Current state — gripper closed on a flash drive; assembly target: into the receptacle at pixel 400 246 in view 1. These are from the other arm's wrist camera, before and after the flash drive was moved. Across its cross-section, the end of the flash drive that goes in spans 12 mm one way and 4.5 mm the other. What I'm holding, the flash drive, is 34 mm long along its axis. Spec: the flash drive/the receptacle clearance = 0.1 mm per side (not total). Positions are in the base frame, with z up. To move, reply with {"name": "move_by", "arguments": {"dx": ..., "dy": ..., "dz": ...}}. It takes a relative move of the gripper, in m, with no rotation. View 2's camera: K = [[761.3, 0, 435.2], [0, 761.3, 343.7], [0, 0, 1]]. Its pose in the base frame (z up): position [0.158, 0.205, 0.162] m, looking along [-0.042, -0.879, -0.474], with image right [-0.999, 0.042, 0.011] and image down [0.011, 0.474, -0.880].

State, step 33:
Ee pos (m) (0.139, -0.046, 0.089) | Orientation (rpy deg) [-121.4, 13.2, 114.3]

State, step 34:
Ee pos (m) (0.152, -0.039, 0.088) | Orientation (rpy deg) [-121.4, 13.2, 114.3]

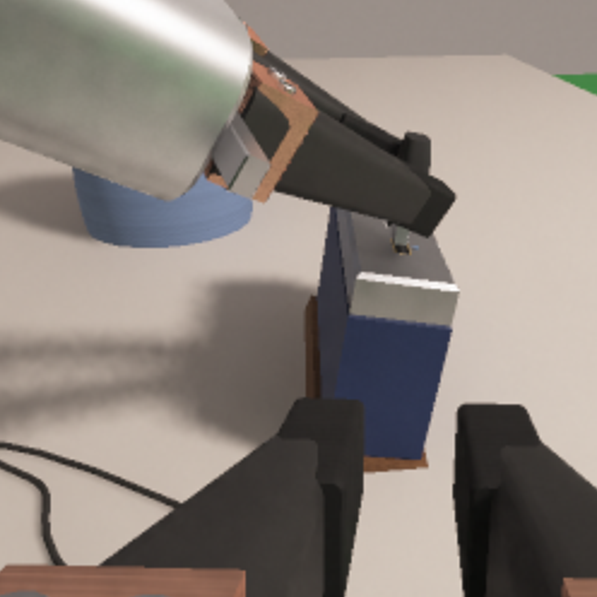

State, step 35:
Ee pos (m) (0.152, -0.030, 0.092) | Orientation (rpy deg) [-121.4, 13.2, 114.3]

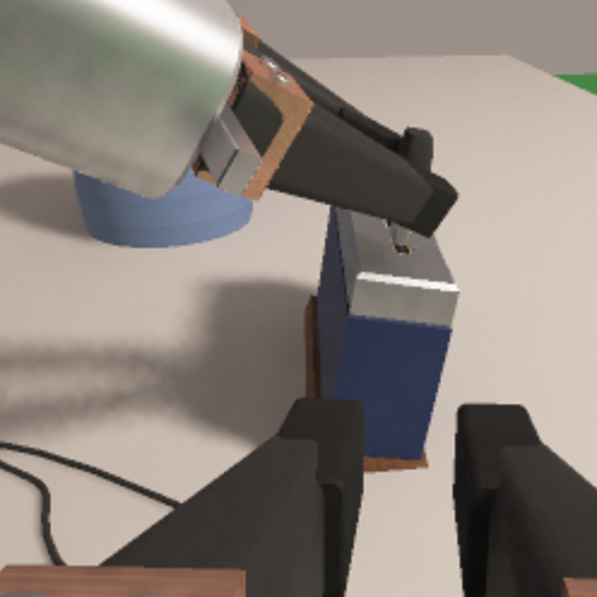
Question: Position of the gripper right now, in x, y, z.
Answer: (0.152, -0.030, 0.092)
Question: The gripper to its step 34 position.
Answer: {"name": "move_by", "arguments": {"dx": 0.000, "dy": -0.009, "dz": -0.004}}
